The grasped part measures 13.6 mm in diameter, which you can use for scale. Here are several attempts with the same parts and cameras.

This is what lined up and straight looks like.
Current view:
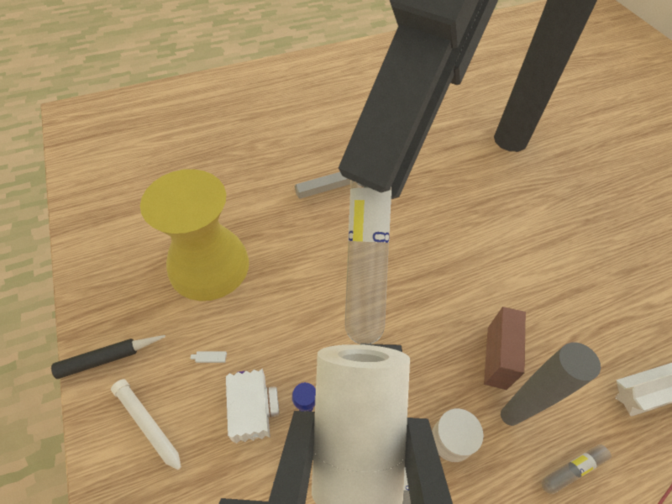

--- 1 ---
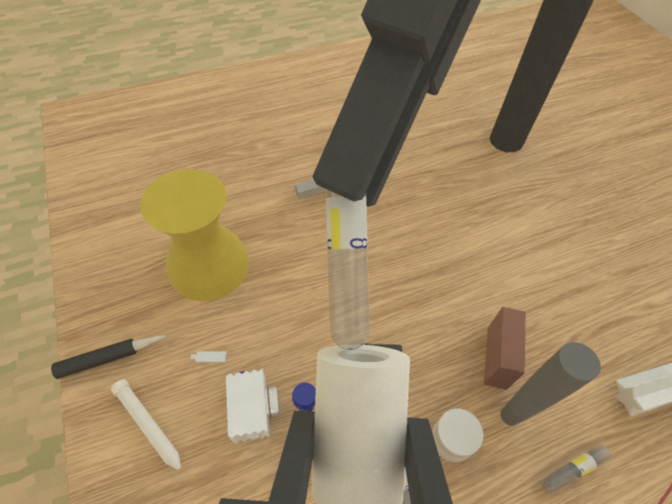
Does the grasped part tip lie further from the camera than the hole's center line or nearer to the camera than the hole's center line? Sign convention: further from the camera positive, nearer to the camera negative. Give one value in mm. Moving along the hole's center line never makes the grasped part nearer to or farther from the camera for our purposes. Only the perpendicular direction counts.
2.1
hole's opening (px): (363, 355)

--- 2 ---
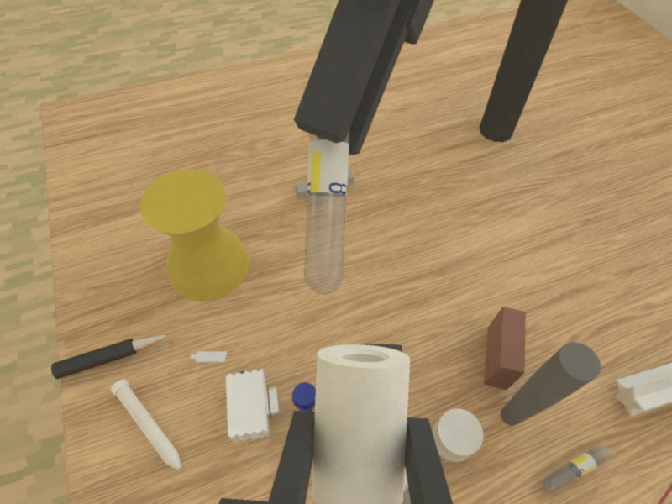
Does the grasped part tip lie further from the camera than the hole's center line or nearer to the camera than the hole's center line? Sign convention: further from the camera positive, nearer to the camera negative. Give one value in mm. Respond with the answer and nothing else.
5.1
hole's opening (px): (363, 355)

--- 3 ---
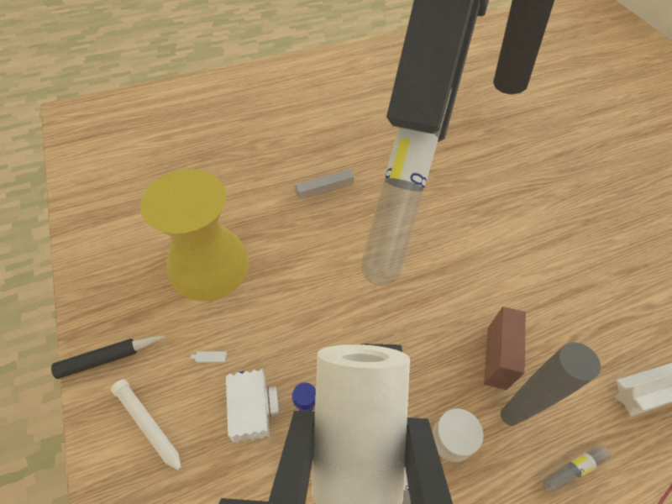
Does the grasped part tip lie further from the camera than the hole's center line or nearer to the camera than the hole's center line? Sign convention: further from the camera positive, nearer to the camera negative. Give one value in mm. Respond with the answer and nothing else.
-2.5
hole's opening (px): (363, 355)

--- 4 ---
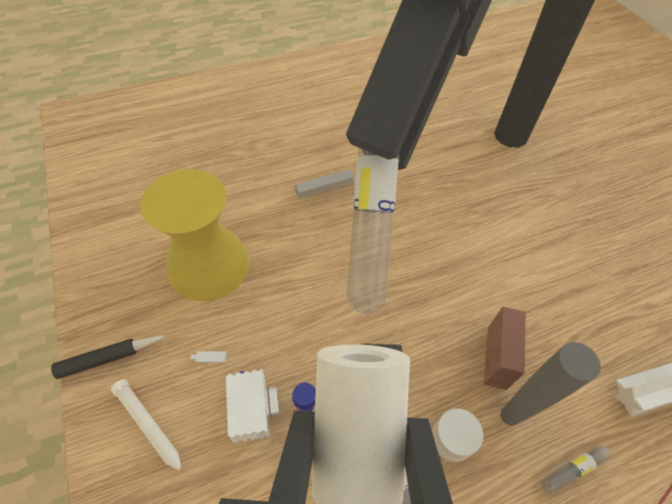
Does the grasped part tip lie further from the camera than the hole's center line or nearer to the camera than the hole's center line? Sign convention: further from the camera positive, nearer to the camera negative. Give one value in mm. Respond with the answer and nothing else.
0.1
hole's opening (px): (363, 355)

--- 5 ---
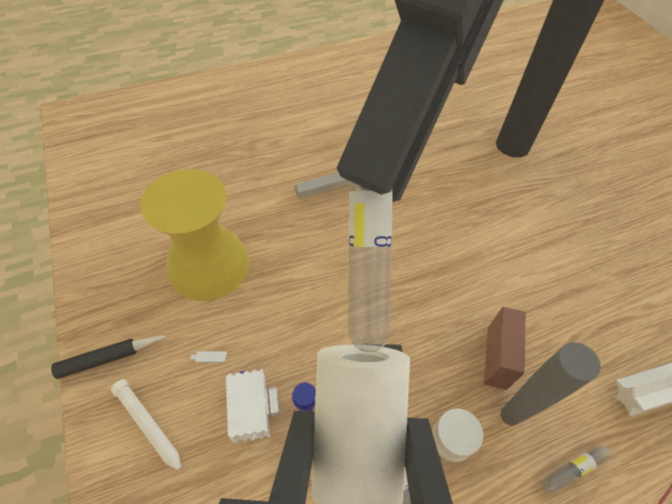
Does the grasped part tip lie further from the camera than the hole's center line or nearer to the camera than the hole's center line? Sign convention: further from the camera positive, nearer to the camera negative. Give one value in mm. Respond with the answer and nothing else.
-4.5
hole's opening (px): (363, 355)

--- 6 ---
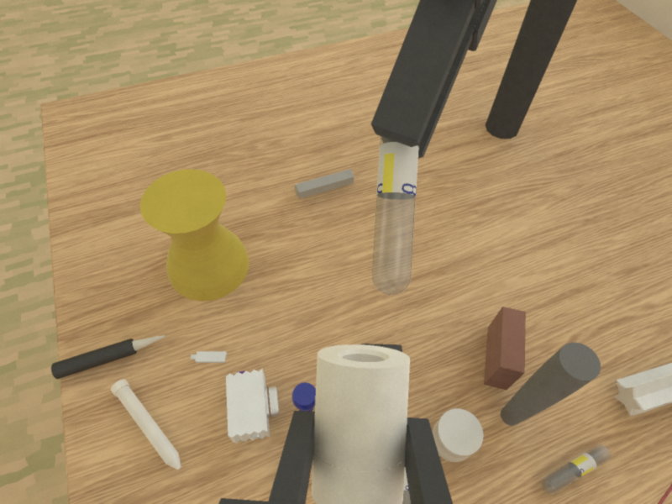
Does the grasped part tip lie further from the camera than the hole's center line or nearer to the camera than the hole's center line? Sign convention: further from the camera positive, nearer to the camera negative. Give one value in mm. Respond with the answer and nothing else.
5.4
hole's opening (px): (363, 355)

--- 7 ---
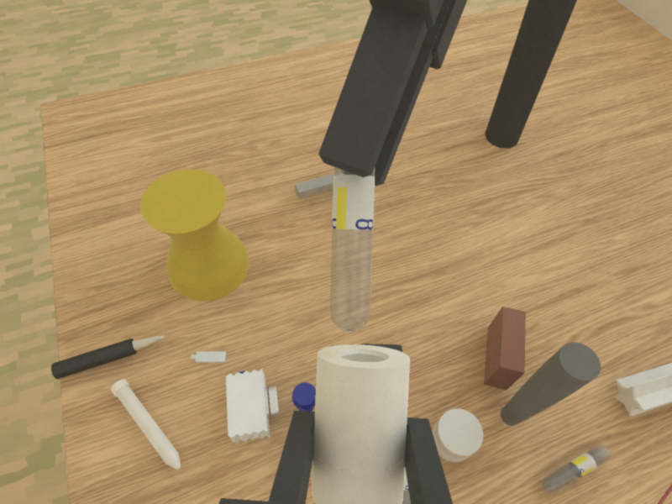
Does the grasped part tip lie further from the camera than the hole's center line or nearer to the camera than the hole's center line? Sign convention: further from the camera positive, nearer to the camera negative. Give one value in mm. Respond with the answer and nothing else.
1.0
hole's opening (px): (363, 355)
